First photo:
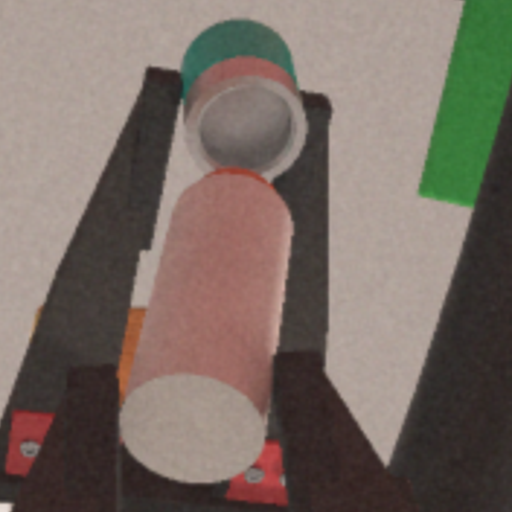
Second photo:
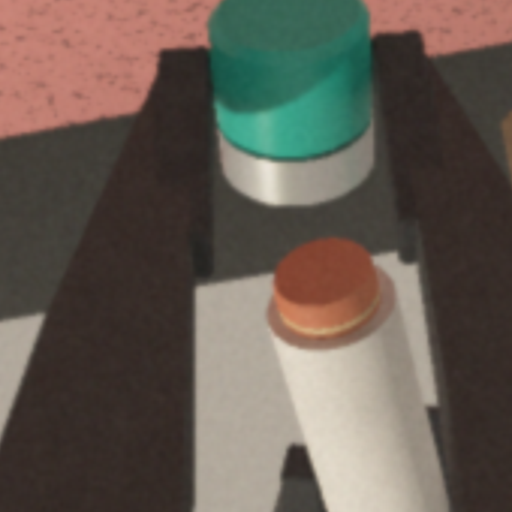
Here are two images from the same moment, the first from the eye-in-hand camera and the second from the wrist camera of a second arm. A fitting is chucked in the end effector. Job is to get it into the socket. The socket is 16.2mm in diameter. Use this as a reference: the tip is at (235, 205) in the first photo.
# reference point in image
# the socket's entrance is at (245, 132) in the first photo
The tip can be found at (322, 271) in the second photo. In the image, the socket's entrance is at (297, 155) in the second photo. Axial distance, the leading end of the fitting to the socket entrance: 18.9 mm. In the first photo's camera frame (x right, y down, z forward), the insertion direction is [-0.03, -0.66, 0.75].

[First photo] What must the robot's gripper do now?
Tilt the fitting's tail end 9.9 degrees right, pivoting on its tip. Shift the fitting 3.4 mm right and 2.7 mm toward the camera. Then push it straight in.
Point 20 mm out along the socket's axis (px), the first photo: (254, 192)
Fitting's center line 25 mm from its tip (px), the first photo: (217, 295)
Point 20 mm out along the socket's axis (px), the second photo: (305, 260)
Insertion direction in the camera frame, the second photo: [-0.07, -0.82, -0.57]
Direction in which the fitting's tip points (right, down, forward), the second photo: [-0.23, -0.82, -0.52]
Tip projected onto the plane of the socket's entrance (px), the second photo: (315, 171)
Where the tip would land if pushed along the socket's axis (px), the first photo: (228, 148)

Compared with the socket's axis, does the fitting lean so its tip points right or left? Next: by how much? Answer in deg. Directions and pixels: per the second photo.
9.5 degrees left

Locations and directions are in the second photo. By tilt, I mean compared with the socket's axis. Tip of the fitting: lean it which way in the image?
Right

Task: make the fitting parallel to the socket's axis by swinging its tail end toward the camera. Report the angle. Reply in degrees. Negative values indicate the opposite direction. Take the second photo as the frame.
-2.7

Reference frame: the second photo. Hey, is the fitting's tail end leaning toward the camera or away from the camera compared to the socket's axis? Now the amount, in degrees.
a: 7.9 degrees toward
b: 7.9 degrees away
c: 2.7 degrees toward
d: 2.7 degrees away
c

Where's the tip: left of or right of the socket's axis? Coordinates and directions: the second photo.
Right

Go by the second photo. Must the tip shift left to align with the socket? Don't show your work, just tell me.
Yes
